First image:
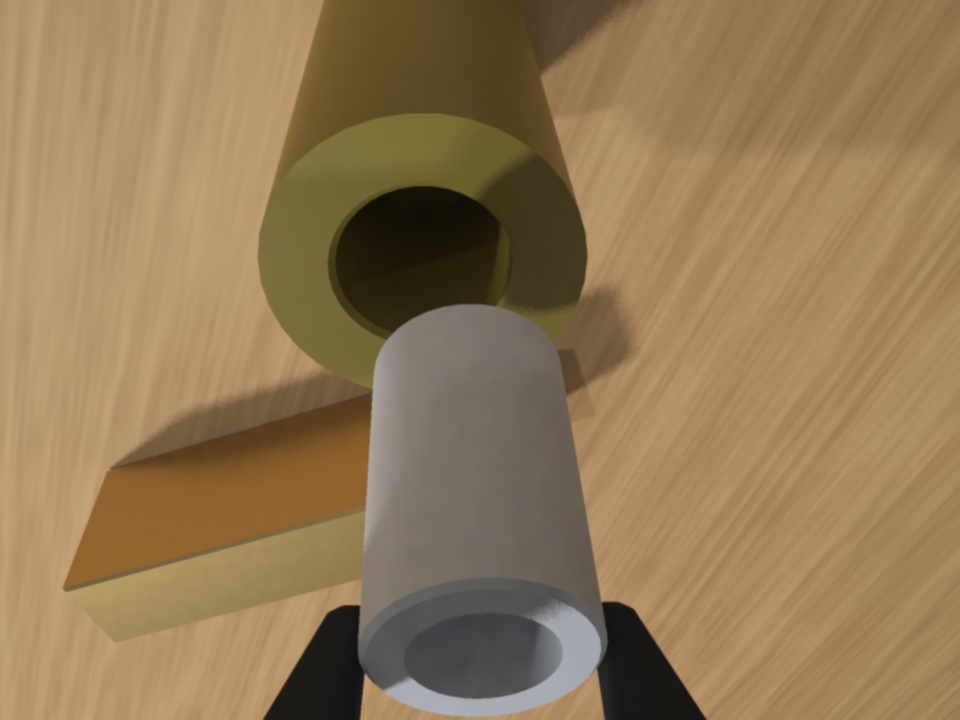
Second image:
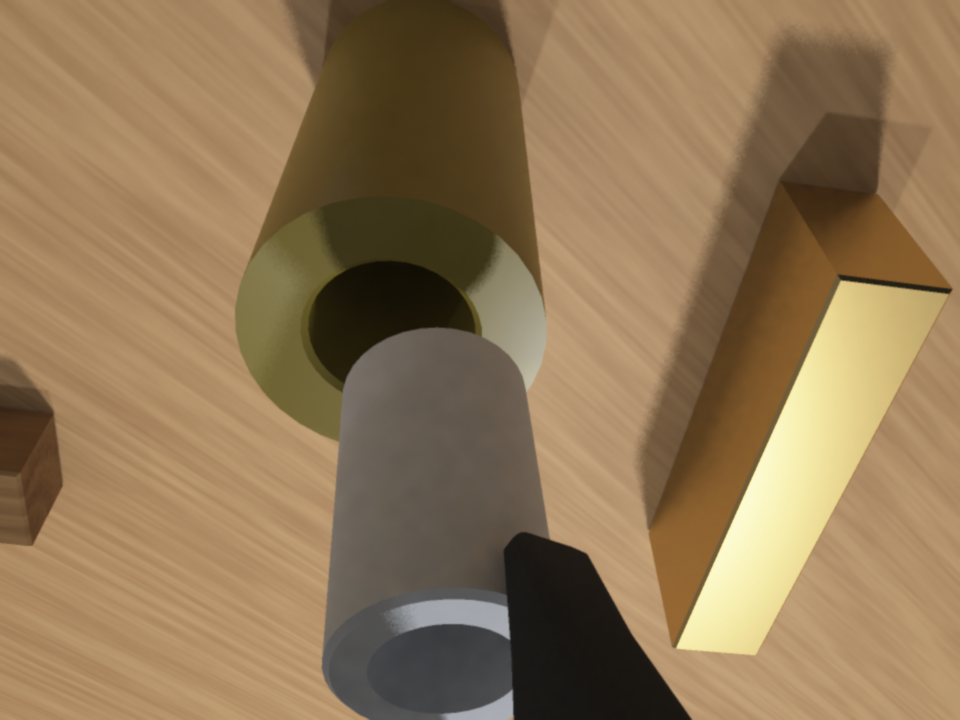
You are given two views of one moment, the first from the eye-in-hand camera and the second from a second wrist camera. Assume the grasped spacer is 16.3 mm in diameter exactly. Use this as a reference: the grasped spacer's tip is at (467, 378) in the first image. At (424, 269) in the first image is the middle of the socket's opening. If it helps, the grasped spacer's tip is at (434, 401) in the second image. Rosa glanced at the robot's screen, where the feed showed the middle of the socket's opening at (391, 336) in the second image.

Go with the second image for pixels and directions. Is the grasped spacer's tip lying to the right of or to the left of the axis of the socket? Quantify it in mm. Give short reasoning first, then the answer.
Tip at (434, 401), socket at (391, 336)
Gap along the axis ≈ 12.3 mm
Pushed straight in, it lands at (438, 323)
Its miss has a component of 45.7 px right
Scale that way ≈ 10.03 px/mm
Offset = 45.7 / 10.03 = 4.6 mm
Answer: 4.6 mm right

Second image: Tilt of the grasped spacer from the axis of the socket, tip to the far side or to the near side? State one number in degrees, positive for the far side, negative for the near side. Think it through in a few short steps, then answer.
If it were straight, the grasped spacer would be seen about 39° from end-on
It's seen about 41° from end-on
Its rear end leans 41 - 39 = 2° to the far side, so its tip points to the near side
Answer: -2

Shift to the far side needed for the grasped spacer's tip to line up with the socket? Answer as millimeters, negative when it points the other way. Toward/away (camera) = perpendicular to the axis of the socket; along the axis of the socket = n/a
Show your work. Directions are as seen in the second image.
The second image: tip at (434, 401), socket at (391, 336)
The first image: tip at (467, 378), socket at (424, 269)
Let g be the gap along the axis, d the offset away from the second image's camera, and s the offset to the right in the second image
s ≈ 4.6 mm
In the second image it looks 5.2 mm out along the axis: 0.58 g + 0.81 d - 0.03 s = 5.2
In the first image it looks 3.7 mm across the axis (right is positive): -0.93 d + 0.37 s = 3.7
Solving: g = 12.2 mm, d = -2.1 mm
Answer: 2.1

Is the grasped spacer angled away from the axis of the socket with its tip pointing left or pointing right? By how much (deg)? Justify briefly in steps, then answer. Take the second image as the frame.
Tip at (434, 401)
20 mm back along its center line: (442, 585)
If it were straight, that would be at (425, 579)
The difference has a component of 17.3 px right
At about 13.99 px/mm, that's 17.3 / 13.99 = 1.2 mm
Its rear end leans asin(1.2 / 20) = 3° that way, so its tip points left
Answer: 3° left
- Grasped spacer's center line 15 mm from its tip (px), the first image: (475, 513)
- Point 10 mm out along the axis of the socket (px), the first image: (425, 331)
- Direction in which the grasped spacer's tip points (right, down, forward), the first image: [-0.05, -0.66, 0.75]
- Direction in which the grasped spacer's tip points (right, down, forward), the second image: [-0.07, -0.62, 0.78]
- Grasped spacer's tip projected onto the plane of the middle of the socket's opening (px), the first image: (462, 299)

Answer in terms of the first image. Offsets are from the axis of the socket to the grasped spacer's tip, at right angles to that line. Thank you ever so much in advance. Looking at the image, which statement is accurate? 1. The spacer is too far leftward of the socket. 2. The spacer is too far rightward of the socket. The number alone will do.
2

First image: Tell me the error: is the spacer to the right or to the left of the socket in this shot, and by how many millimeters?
To the right, 3.5 millimeters
